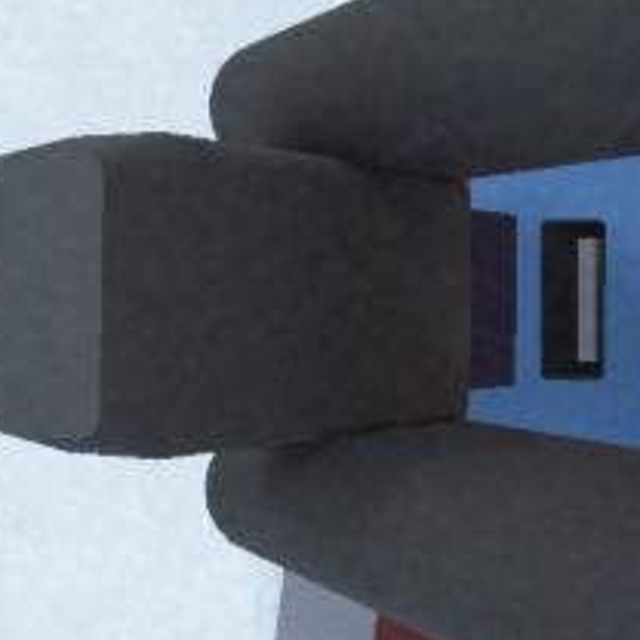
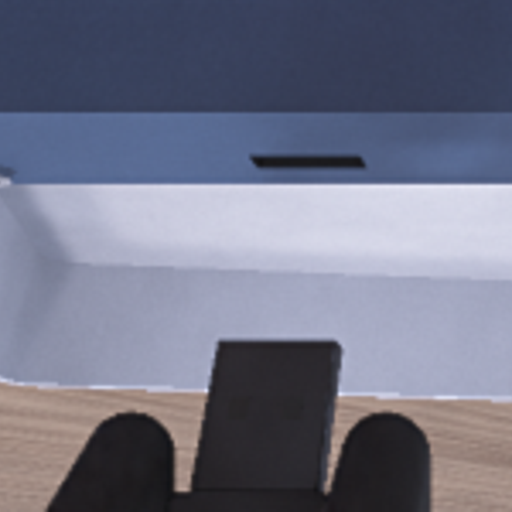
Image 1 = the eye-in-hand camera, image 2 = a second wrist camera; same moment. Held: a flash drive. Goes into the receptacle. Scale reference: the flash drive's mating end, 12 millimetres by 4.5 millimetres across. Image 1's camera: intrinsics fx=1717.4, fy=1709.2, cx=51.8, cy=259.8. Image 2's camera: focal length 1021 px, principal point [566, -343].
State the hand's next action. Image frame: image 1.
It's lined up and straight, so push it straight in.
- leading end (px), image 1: [486, 299]
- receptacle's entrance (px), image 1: [572, 299]
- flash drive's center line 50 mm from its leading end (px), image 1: [74, 294]
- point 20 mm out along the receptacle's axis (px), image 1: [472, 298]
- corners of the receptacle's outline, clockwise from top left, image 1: [540, 219], [605, 218], [604, 381], [539, 379]
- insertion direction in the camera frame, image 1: [0.58, 0.02, 0.81]
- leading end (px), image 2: [281, 342]
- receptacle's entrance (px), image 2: [308, 162]
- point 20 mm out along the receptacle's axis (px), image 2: [274, 377]
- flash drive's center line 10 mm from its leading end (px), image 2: [261, 467]
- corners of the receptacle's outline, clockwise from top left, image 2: [247, 155], [361, 155], [367, 169], [257, 169]
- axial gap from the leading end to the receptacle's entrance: 17.1 mm
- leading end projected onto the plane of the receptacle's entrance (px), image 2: [309, 163]
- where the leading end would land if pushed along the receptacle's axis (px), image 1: [569, 300]
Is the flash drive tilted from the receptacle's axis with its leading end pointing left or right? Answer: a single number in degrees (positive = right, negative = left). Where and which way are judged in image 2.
0.0
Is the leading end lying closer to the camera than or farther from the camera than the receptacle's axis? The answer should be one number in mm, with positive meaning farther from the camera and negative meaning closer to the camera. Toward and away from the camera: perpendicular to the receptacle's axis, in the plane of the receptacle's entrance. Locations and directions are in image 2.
0.2
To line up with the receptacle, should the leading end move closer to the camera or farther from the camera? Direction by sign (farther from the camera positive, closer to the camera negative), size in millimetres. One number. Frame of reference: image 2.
-0.2
